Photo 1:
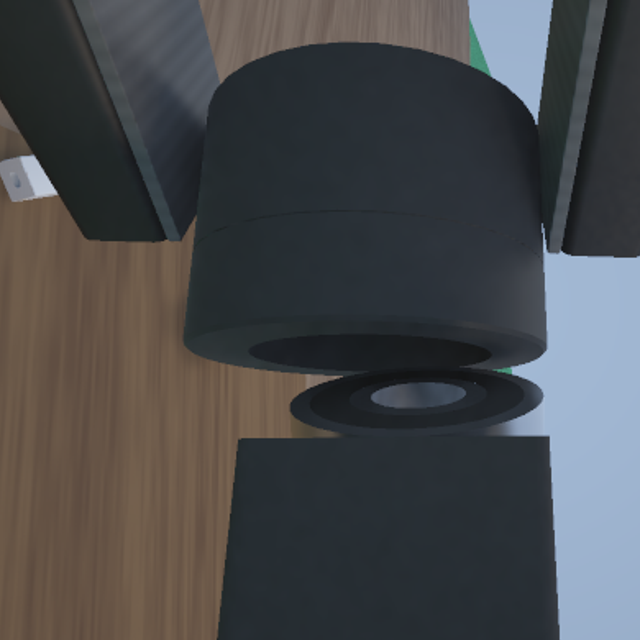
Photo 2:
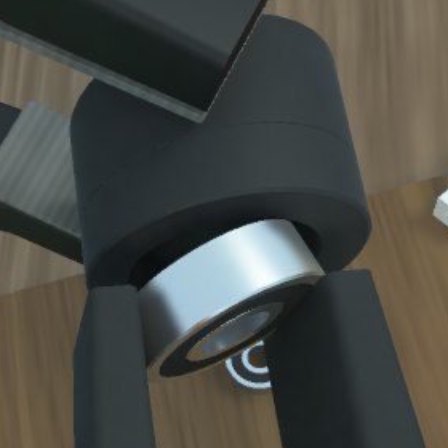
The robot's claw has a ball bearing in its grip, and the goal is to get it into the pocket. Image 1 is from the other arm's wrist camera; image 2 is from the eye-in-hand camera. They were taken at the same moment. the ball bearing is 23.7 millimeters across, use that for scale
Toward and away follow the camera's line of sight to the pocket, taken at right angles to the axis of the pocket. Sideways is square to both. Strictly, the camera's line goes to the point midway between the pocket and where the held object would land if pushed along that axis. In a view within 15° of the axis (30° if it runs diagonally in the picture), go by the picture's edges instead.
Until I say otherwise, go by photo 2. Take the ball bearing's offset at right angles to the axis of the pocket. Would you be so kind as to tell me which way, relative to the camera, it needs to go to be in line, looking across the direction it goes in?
Away from the camera

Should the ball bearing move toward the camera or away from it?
away

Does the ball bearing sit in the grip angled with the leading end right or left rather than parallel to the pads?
Left

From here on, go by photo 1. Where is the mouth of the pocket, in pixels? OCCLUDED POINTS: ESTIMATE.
(373, 356)

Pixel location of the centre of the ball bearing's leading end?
(418, 394)

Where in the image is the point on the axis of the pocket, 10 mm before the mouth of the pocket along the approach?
(371, 455)

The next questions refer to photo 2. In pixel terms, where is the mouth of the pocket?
(221, 267)

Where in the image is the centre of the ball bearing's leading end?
(203, 282)

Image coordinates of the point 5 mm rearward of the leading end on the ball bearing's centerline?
(223, 316)

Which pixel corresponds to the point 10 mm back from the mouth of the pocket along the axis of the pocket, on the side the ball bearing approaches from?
(233, 337)

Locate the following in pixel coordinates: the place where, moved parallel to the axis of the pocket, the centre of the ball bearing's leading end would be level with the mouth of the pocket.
(198, 251)

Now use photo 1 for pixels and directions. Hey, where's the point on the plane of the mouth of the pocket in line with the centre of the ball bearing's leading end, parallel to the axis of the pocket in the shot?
(419, 349)
